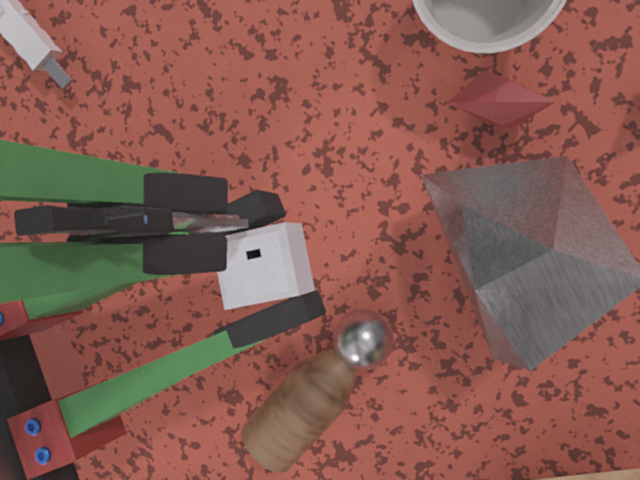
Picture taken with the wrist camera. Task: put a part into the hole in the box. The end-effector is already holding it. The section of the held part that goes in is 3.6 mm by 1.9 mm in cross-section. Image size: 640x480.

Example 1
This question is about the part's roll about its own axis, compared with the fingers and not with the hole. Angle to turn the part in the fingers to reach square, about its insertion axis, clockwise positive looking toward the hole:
+7.8°
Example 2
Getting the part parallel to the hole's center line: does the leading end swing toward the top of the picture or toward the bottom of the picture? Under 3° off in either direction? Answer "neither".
neither
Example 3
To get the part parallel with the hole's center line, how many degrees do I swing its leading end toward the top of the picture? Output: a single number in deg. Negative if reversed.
-0.9
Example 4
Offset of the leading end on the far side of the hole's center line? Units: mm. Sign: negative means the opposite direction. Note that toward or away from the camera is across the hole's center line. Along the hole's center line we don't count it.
1.6
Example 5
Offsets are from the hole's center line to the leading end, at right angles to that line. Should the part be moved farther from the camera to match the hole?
No
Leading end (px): (241, 224)
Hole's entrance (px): (253, 254)
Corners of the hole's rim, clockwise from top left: (245, 251), (260, 248), (261, 257), (247, 260)
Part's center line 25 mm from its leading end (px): (194, 223)
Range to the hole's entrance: 15.1 cm
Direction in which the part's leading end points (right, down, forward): [0.26, 0.00, 0.96]
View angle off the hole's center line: 20.7°
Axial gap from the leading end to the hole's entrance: 3.8 mm
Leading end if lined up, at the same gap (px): (247, 254)
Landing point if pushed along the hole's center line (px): (247, 224)
